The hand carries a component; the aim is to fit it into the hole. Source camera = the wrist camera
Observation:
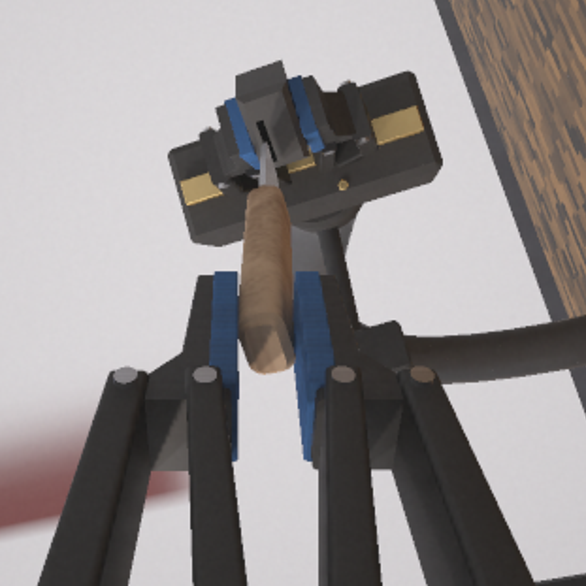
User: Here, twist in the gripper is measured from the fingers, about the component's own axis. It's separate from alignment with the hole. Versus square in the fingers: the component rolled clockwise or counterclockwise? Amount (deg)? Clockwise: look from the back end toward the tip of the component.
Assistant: counterclockwise, 17°
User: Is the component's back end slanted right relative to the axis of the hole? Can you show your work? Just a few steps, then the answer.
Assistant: Tip at (270, 158)
50 mm back along its center line: (268, 220)
If it were straight, that would be at (277, 227)
The difference has a component of 7.6 px left
At about 3.3 px/mm, that's 7.6 / 3.3 = 2.3 mm
Its back end leans asin(2.3 / 50) = 3° that way, so its tip points right
=> no
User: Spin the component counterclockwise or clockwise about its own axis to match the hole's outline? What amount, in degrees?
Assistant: counterclockwise, 3°
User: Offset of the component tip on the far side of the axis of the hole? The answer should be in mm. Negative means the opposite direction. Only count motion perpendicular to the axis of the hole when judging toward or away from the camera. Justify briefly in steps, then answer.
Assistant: Tip at (270, 158), hole at (266, 141)
Gap along the axis ≈ 4.7 mm
Pushed straight in, it lands at (269, 152)
Its miss has a component of 11.3 px away from the camera
Scale that way ≈ 2.49 px/mm
Offset = 11.3 / 2.49 = 4.5 mm
=> 4.5
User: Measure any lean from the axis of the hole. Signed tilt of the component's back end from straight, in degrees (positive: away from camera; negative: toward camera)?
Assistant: -3°
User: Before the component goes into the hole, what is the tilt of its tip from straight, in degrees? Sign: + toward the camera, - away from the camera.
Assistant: -3°
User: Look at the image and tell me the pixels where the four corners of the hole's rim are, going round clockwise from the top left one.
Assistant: (255, 122), (263, 119), (277, 160), (270, 163)
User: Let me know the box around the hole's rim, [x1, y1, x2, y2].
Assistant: [255, 119, 277, 163]
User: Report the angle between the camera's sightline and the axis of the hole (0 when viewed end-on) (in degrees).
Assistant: 24°
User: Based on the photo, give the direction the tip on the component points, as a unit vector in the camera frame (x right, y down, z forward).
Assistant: [0.04, -0.47, 0.88]
